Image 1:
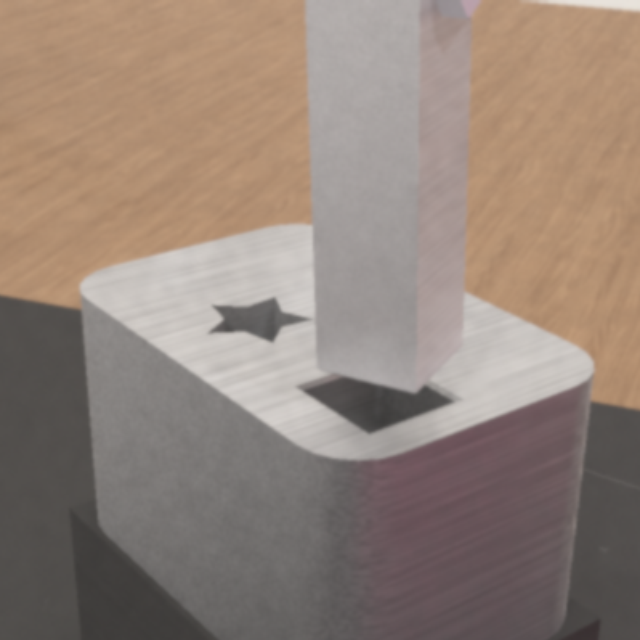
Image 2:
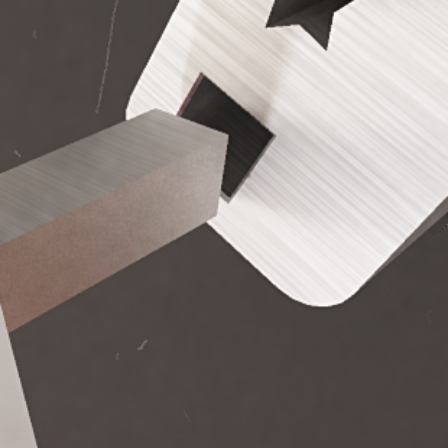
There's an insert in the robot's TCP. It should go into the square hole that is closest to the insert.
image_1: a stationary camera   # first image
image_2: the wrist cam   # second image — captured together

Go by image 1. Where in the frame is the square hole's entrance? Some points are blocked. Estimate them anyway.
(378, 392)
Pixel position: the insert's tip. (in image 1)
(390, 360)
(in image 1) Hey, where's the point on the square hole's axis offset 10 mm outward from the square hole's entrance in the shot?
(380, 335)
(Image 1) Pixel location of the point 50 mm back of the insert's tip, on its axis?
(390, 35)
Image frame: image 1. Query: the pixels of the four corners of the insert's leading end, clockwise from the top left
(322, 371), (369, 330), (457, 349), (414, 393)
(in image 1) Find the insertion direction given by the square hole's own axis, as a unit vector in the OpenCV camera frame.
[-0.01, 0.89, 0.46]
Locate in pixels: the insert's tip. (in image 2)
(188, 160)
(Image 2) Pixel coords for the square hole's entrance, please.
(215, 139)
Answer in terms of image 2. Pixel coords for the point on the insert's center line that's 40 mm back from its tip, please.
(40, 233)
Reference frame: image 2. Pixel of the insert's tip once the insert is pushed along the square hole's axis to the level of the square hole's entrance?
(208, 149)
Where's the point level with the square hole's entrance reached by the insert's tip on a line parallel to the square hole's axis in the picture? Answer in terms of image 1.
(389, 399)
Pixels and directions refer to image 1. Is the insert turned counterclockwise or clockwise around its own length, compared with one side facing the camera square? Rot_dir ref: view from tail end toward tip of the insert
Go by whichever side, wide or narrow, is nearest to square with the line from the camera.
clockwise
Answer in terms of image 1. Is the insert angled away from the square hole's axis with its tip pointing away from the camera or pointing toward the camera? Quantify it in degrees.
away, 2 degrees
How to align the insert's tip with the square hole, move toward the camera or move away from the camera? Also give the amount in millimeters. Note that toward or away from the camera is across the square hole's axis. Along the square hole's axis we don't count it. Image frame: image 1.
away, 2 mm
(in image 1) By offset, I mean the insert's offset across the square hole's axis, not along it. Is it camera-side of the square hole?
Yes.
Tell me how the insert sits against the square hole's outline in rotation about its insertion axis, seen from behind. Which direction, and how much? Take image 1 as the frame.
Counterclockwise, 24 degrees
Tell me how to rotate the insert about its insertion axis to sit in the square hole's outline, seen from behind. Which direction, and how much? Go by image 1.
Clockwise, 24 degrees
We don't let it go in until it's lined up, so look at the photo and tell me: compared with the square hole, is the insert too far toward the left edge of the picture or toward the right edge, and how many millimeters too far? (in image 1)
Toward the right edge, 2 mm
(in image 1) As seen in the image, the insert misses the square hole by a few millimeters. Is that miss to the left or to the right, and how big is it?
To the right, 2 mm
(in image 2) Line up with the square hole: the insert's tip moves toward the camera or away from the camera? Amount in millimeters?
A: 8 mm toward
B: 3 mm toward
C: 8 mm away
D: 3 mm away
B
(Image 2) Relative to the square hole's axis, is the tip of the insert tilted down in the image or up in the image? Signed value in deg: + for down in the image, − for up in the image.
2
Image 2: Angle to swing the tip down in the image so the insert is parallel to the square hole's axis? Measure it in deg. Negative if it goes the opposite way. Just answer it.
-2
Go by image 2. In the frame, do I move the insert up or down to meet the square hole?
up
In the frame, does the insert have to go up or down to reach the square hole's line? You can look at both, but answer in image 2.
It has to go up in the frame.
